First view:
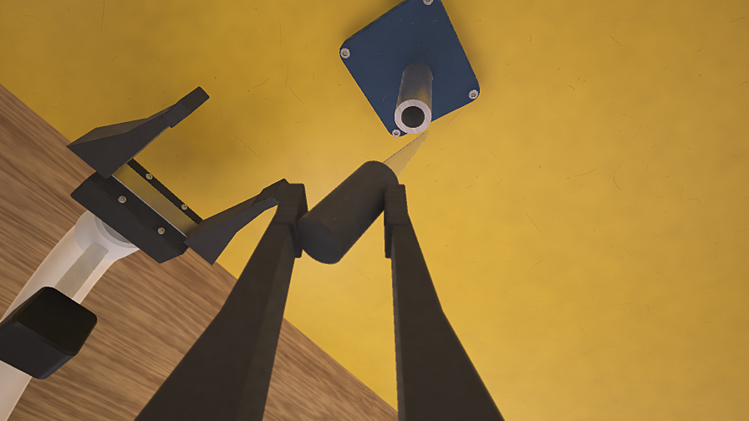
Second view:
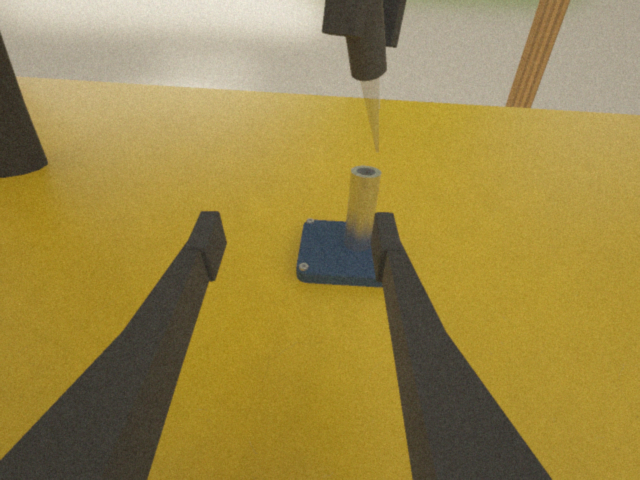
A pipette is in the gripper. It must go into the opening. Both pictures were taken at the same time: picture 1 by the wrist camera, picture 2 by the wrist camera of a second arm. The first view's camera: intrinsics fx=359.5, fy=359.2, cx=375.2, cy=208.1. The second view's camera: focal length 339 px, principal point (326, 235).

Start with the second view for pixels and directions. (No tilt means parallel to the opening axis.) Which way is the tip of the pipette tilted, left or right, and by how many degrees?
Right, 11 degrees
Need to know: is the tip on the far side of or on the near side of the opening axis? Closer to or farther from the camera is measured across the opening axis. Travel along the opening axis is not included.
Far side
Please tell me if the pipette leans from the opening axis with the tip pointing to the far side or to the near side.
Far side
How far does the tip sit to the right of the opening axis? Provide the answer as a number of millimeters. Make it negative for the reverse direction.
5.9
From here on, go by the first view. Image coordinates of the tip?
(427, 132)
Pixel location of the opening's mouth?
(412, 117)
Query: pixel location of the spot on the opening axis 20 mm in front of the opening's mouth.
(410, 134)
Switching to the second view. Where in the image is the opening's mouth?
(366, 171)
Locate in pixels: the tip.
(377, 151)
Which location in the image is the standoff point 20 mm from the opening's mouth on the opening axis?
(369, 142)
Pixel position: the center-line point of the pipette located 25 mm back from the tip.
(373, 118)
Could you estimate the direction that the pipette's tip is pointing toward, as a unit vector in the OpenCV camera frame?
[0.20, 0.63, 0.75]
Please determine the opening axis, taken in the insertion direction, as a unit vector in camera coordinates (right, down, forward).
[-0.05, 0.83, 0.55]
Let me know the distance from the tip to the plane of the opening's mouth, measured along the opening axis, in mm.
12.1
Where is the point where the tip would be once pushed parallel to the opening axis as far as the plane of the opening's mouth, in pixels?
(375, 168)
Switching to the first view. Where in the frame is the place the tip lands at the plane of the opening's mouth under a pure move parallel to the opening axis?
(428, 122)
